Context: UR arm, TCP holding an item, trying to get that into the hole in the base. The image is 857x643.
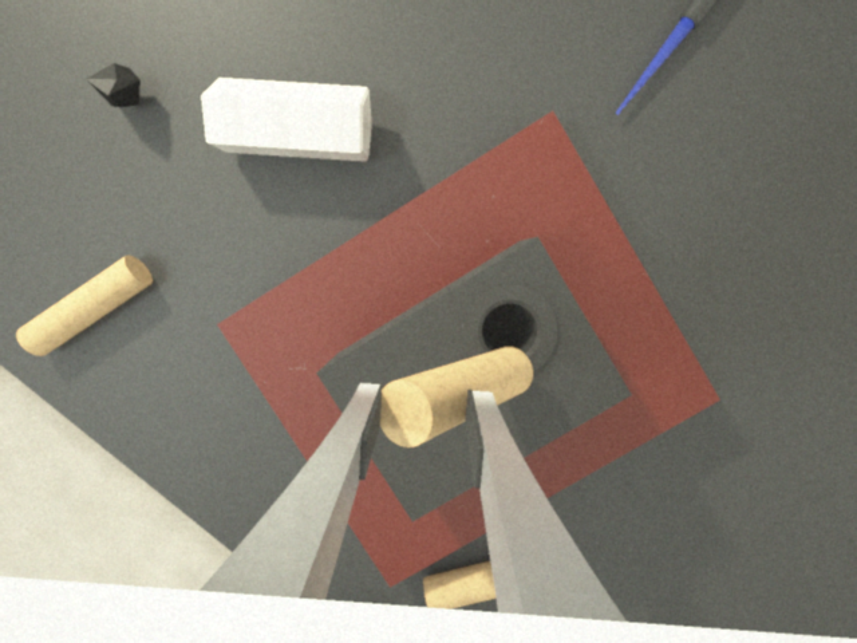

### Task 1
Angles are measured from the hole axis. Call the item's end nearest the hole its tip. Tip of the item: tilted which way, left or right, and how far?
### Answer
31° to the right

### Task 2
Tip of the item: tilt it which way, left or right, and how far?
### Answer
31° to the left

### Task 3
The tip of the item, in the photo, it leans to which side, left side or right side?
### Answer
right

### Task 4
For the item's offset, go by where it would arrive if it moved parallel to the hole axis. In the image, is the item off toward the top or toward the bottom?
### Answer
Bottom

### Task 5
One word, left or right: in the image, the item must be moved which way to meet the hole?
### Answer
right

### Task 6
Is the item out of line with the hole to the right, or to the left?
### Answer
left
